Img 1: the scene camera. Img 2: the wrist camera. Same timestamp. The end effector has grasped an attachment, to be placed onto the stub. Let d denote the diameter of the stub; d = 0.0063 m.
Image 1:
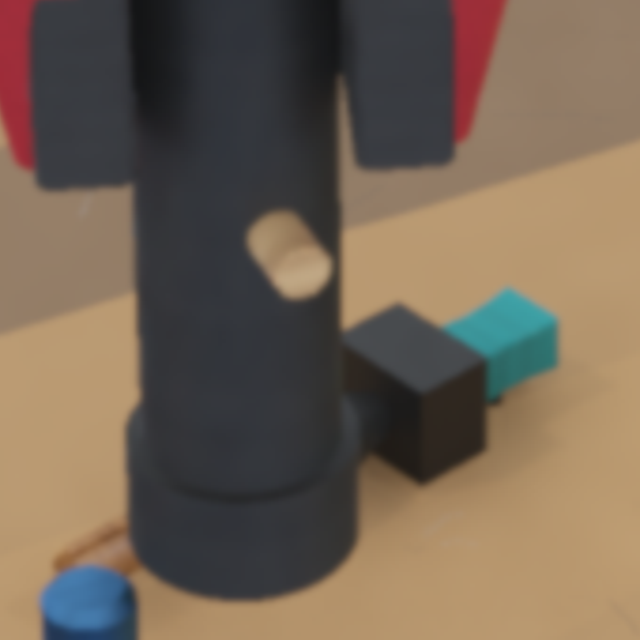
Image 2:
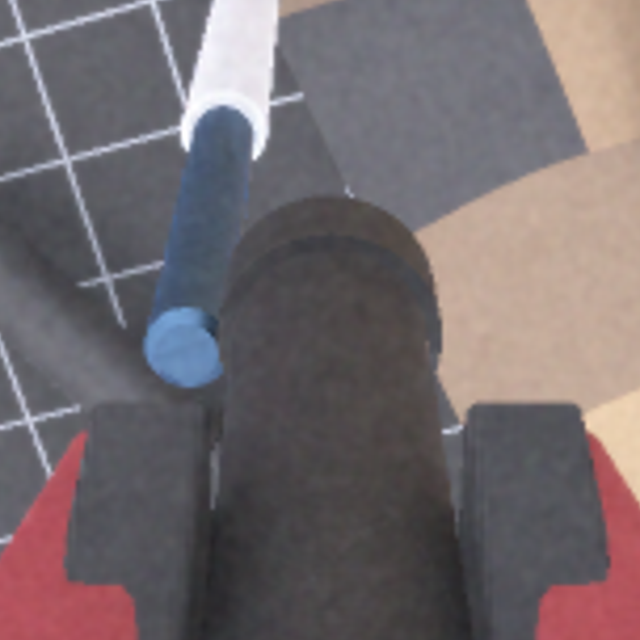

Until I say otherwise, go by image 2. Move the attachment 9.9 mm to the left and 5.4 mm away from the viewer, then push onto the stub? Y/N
Yes. It's already straight, so go ahead.
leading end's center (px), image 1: (244, 532)
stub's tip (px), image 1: (88, 587)
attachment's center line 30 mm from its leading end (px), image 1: (235, 144)
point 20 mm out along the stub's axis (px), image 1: (76, 332)
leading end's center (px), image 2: (328, 294)
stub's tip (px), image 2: (186, 352)
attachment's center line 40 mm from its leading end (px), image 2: (335, 595)
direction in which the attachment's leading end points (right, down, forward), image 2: [-0.01, -0.35, 0.94]
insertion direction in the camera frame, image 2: [-0.01, -0.35, 0.94]
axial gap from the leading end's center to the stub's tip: 0.1 mm
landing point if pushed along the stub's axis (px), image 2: (328, 293)
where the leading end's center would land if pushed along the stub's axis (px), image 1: (244, 533)
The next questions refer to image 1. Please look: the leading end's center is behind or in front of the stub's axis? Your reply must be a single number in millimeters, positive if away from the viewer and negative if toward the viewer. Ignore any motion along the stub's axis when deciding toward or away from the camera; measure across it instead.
4.9
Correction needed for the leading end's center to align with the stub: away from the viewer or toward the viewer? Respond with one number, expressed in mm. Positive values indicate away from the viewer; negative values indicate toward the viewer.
-4.9
